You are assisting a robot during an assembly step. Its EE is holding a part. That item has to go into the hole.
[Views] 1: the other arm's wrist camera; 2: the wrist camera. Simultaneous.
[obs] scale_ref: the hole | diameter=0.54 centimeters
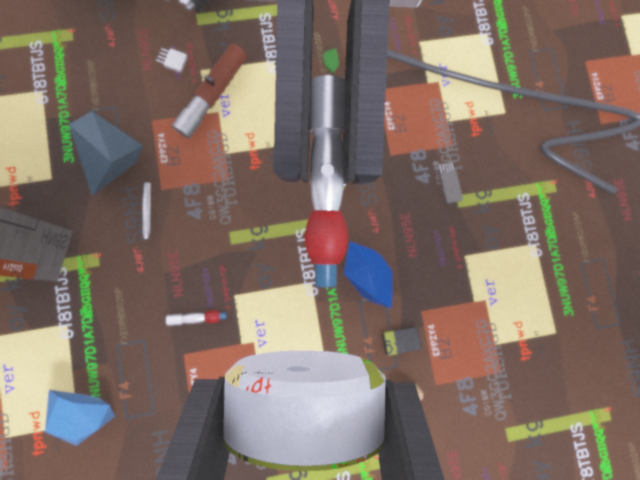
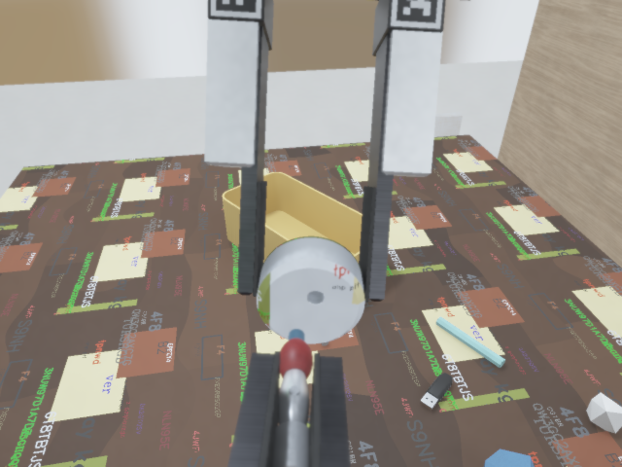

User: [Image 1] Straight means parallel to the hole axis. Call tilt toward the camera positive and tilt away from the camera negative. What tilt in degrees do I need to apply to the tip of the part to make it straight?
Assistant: +3°
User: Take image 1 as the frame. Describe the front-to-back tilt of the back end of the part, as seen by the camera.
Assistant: Leaning toward the camera
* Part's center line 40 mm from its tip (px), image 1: (327, 103)
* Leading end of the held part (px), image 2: (296, 334)
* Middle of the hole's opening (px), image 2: (315, 297)
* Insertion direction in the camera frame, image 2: [0.01, -0.50, 0.87]
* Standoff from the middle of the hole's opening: 18.3 mm
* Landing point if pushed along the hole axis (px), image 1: (323, 369)
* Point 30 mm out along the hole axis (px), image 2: (315, 367)
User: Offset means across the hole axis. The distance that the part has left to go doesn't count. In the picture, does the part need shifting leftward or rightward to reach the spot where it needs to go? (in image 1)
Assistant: It needs shifting leftward.
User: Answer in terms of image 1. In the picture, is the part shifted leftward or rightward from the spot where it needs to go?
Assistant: It's shifted rightward.
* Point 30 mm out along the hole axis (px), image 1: (301, 232)
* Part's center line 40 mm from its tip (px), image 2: (291, 458)
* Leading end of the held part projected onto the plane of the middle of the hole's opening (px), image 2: (298, 295)
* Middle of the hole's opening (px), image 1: (298, 368)
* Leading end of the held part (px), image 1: (325, 285)
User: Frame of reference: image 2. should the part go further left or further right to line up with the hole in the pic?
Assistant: further right
